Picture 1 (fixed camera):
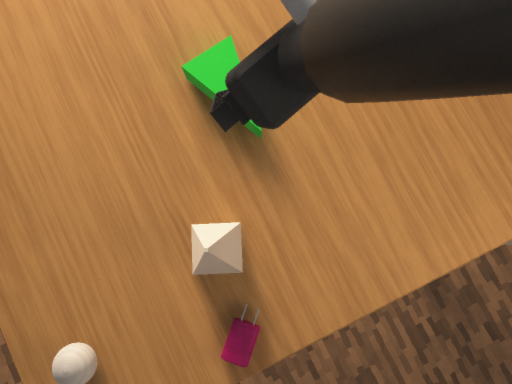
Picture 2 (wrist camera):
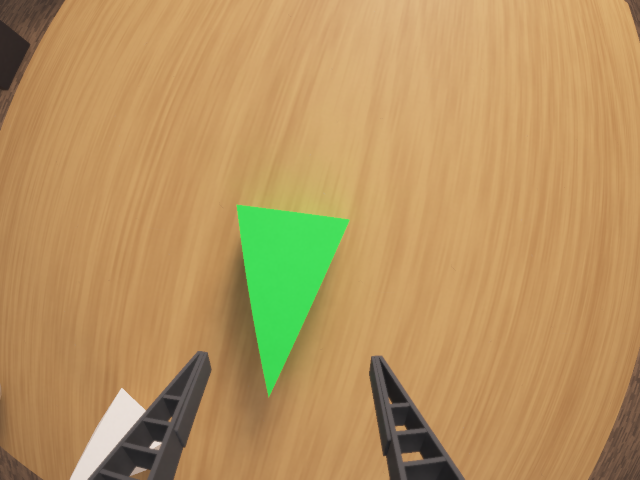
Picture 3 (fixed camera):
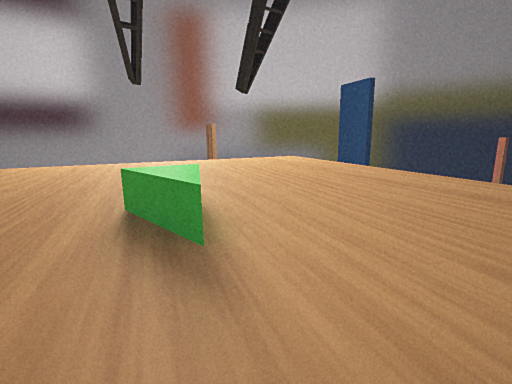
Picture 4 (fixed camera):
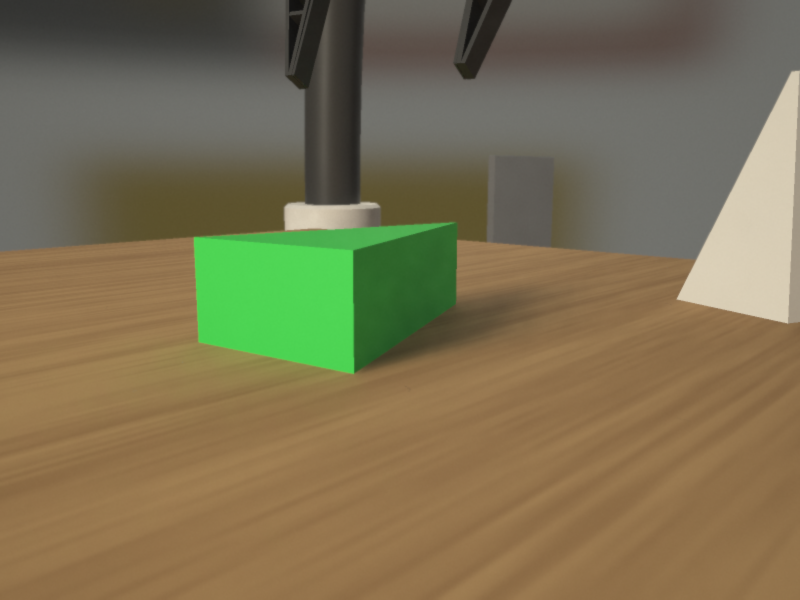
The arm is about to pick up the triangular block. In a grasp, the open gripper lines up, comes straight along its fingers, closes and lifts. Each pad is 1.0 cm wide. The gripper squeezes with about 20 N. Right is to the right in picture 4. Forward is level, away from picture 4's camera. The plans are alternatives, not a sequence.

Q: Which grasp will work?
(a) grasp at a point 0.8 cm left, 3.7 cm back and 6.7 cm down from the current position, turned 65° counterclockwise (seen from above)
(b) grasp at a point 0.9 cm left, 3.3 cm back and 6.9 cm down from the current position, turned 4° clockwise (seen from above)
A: (b)
